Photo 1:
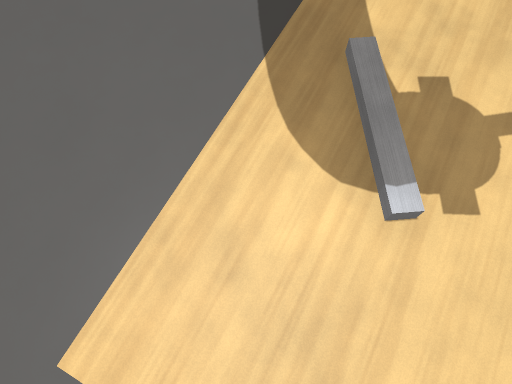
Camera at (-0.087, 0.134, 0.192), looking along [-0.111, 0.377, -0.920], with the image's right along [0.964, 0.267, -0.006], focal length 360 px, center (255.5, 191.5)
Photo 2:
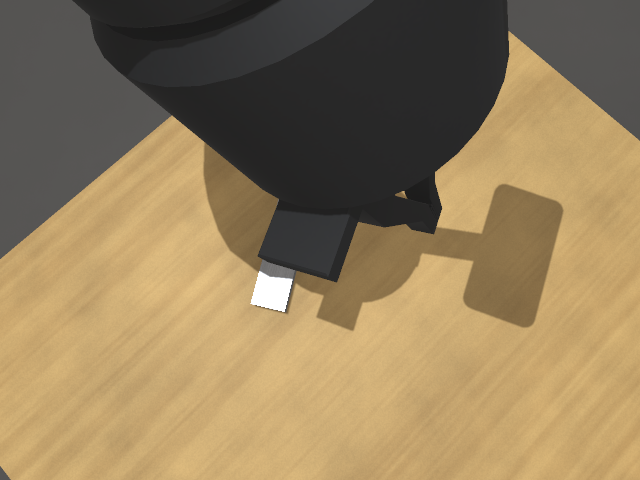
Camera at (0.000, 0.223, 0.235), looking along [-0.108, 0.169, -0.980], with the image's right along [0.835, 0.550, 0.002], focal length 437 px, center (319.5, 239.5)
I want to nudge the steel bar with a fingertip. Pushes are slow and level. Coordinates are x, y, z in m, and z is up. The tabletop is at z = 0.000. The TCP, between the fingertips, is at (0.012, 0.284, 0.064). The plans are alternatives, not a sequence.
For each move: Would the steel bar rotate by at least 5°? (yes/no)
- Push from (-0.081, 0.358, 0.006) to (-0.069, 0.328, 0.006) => no
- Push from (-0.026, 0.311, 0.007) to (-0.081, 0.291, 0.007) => yes
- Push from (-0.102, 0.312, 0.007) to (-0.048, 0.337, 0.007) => yes
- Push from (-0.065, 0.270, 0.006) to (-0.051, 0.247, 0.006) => no
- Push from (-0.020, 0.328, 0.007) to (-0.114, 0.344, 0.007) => yes
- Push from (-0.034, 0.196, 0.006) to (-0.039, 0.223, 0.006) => no
